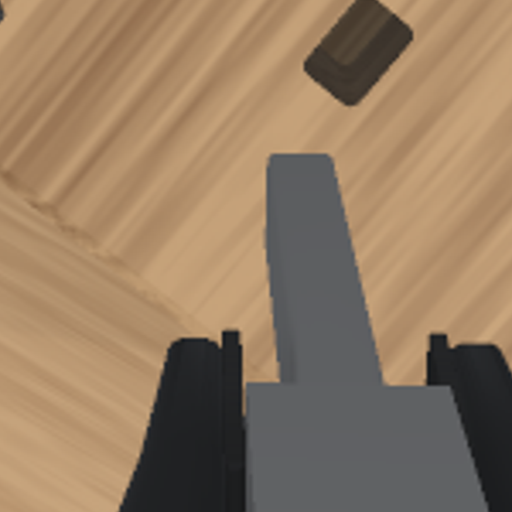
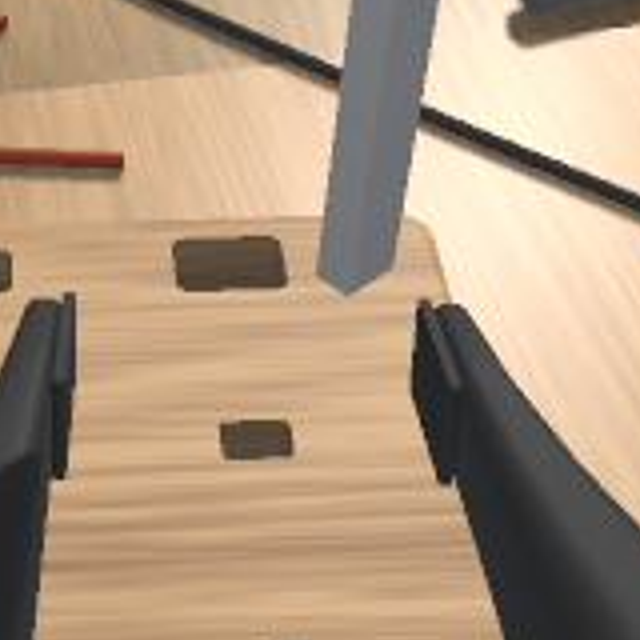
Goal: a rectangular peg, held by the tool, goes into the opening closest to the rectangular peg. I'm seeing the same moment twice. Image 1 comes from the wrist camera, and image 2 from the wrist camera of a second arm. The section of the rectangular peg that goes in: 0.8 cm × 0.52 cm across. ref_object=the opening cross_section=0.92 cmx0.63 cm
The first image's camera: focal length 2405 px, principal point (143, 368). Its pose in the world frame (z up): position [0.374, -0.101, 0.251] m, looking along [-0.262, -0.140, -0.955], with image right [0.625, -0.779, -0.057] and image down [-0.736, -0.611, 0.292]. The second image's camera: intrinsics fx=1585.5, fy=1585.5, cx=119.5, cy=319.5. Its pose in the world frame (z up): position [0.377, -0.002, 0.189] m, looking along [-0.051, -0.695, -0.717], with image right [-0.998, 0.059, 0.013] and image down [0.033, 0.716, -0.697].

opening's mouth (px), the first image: (358, 50)
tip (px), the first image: (298, 202)
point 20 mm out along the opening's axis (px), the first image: (365, 91)
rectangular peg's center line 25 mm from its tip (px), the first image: (313, 295)
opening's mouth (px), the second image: (256, 439)
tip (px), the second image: (354, 271)
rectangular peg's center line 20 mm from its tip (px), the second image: (376, 127)
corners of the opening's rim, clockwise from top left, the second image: (217, 421), (289, 419), (296, 457), (223, 460)
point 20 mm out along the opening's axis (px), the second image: (269, 329)
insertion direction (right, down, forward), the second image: [-0.01, 0.70, 0.72]
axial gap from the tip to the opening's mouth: 29 mm
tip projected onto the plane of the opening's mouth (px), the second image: (327, 434)
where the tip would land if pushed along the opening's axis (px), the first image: (297, 131)
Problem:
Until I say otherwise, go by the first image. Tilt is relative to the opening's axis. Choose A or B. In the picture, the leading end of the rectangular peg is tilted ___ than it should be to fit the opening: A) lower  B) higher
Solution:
B
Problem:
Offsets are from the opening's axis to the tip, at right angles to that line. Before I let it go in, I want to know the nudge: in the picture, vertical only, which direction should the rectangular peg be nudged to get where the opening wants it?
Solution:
Up
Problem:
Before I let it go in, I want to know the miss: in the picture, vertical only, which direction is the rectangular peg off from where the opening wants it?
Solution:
Down
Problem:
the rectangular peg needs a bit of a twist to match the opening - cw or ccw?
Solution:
cw
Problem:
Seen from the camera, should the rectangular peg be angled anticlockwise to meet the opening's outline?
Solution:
No
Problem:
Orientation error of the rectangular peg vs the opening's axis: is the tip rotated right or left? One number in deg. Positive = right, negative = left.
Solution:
-2
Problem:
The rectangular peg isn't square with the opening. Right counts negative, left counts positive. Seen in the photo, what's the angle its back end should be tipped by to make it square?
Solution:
2°
